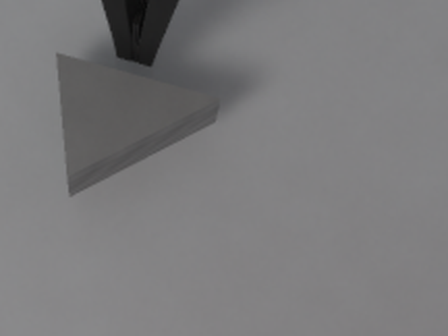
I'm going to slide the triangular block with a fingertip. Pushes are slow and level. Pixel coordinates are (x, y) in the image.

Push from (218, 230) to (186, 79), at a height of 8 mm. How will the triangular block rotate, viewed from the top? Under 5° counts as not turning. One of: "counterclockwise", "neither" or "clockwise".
counterclockwise
